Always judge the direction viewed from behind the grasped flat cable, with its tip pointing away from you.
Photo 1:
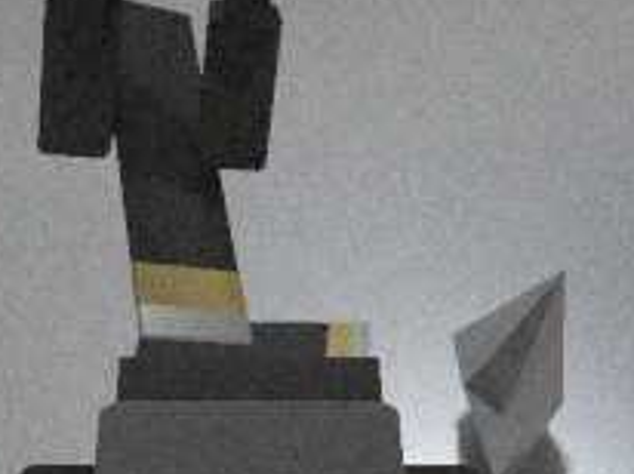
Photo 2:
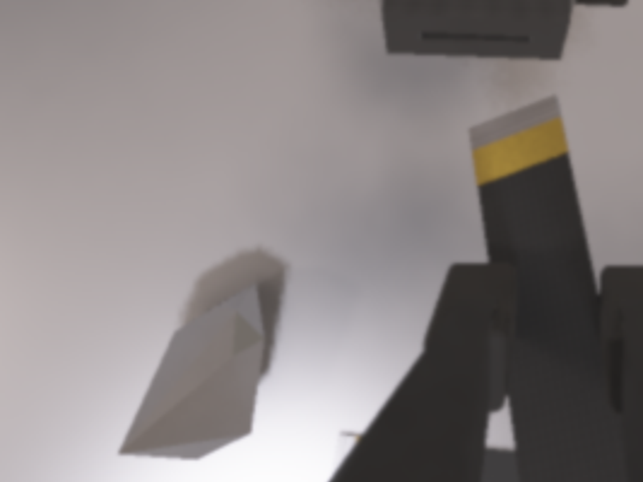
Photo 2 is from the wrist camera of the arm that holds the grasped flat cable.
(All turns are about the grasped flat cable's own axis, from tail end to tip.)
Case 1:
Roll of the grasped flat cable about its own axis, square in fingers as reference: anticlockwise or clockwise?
anticlockwise
